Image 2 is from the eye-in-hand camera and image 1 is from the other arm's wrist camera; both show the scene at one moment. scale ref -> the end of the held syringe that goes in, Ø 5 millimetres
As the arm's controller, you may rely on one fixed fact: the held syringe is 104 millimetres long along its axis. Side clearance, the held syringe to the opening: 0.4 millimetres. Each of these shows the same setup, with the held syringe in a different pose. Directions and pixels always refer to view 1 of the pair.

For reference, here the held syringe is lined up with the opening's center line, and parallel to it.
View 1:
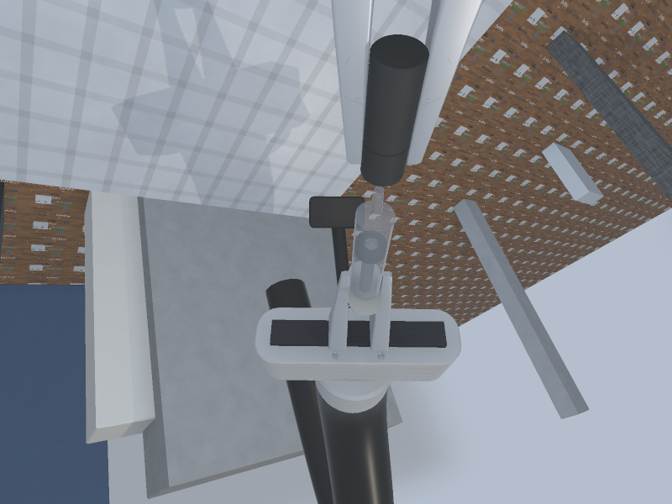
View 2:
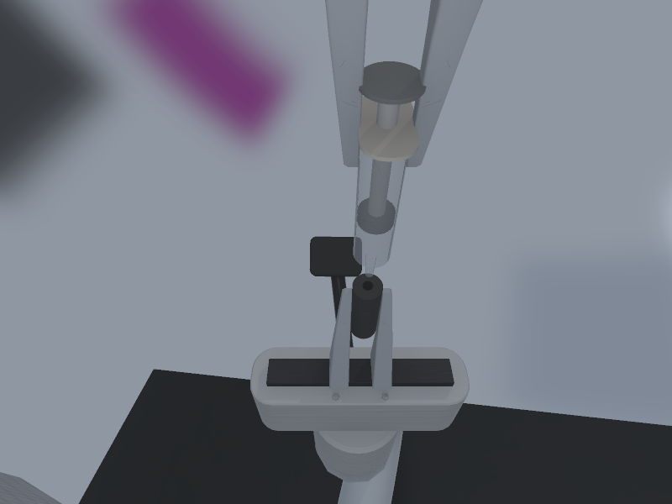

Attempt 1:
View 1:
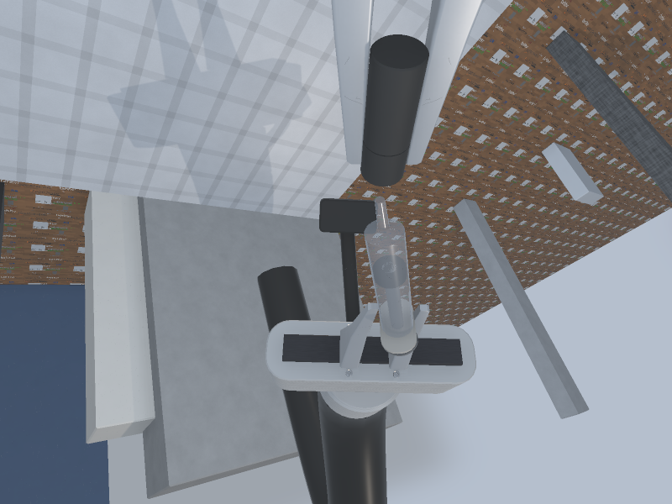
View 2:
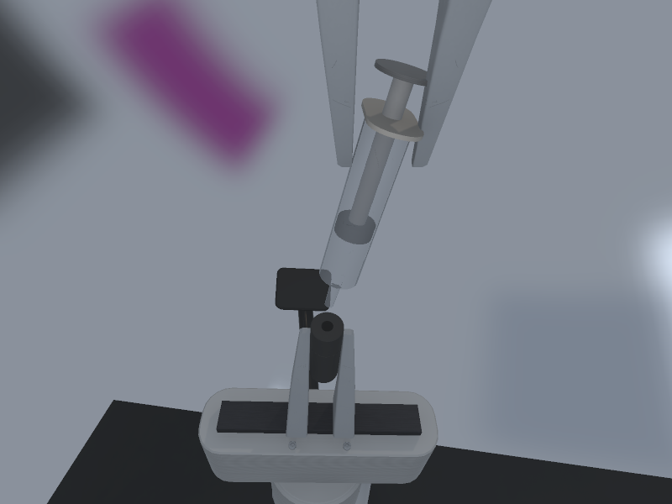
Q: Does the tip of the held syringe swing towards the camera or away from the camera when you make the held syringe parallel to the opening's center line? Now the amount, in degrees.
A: towards, 11 degrees

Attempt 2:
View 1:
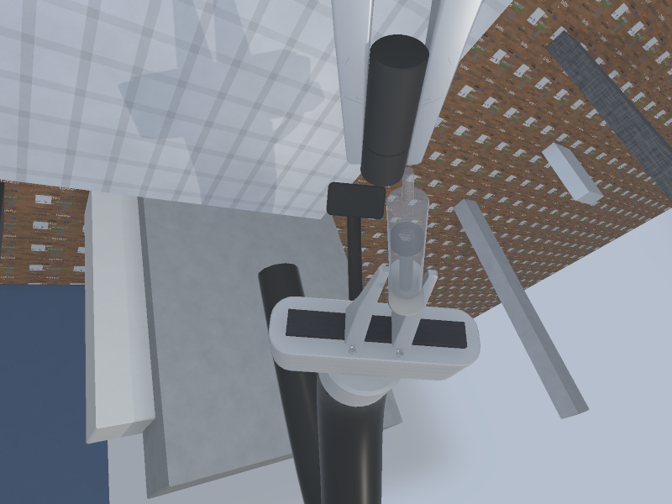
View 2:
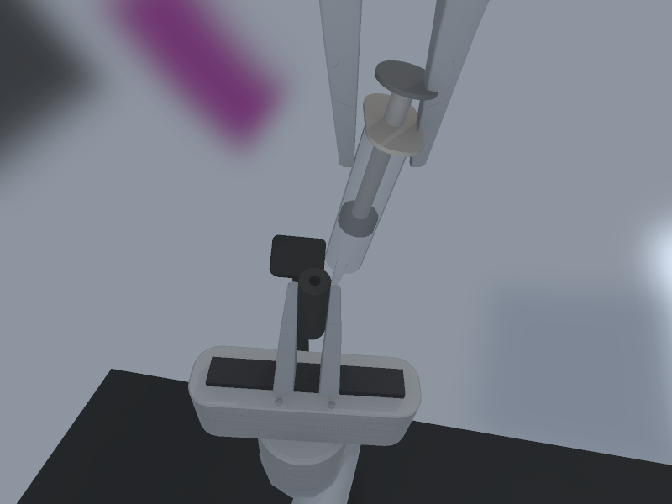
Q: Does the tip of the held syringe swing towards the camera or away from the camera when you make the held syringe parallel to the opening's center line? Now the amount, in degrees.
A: towards, 2 degrees

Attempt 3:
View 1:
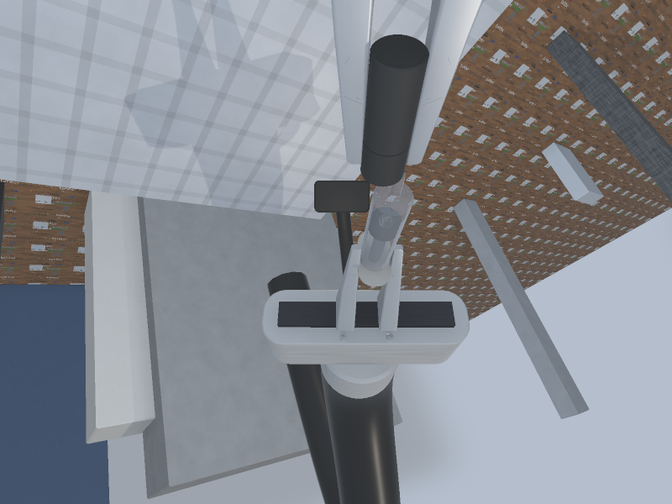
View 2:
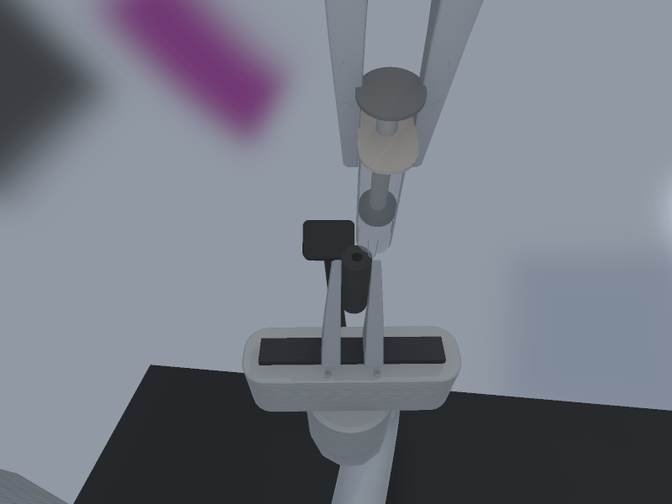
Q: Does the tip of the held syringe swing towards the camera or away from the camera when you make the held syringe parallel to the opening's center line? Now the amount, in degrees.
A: away, 8 degrees

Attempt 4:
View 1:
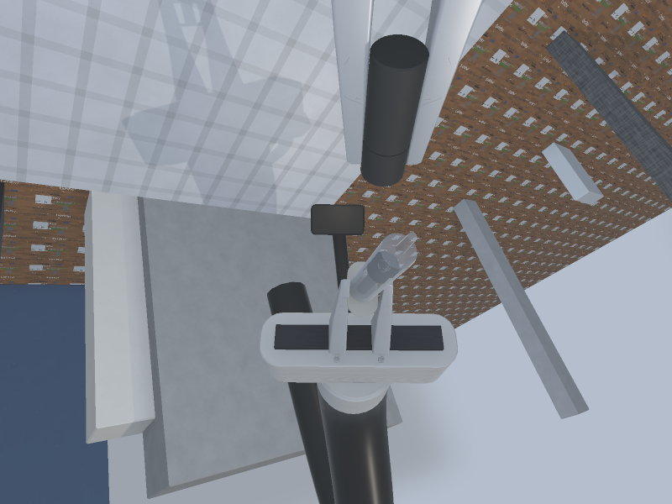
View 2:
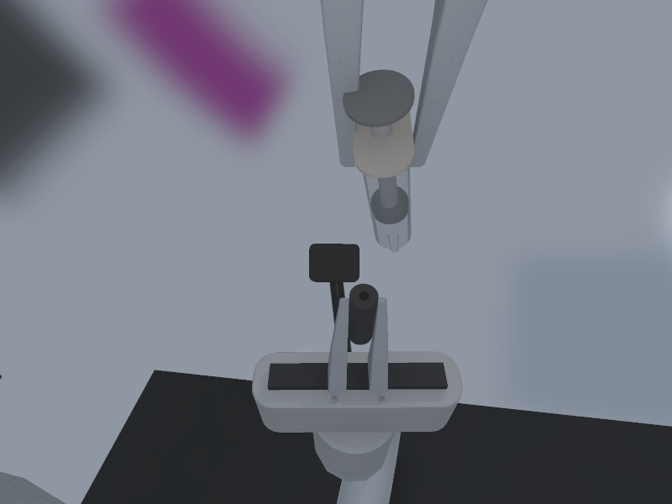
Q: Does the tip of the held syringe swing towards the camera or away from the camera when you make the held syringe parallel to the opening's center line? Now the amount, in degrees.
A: away, 8 degrees

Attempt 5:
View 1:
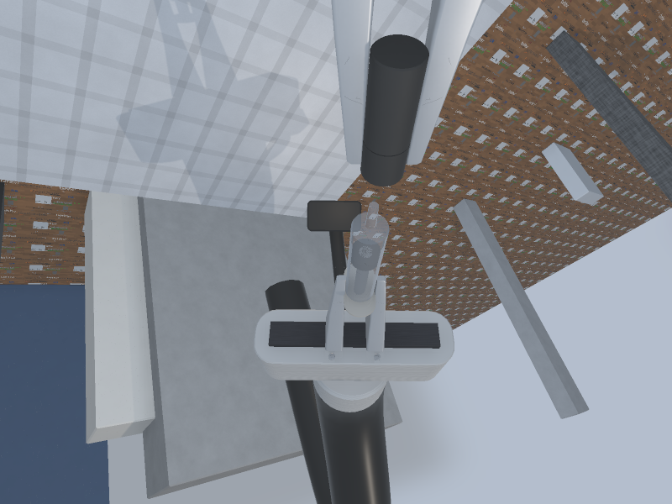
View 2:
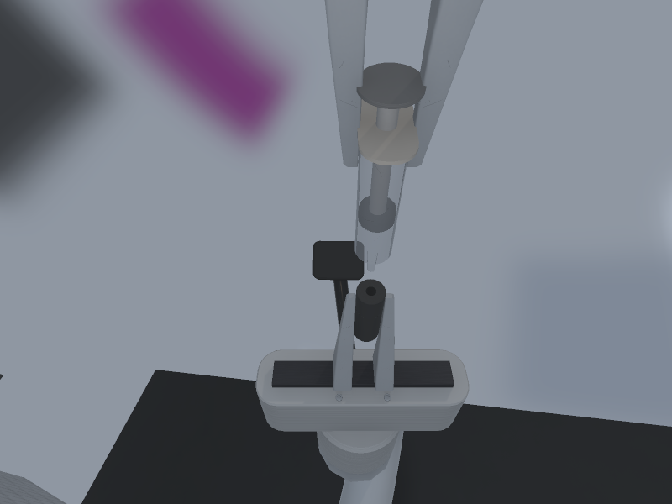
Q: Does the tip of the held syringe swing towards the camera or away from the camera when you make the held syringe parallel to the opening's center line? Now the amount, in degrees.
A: away, 2 degrees
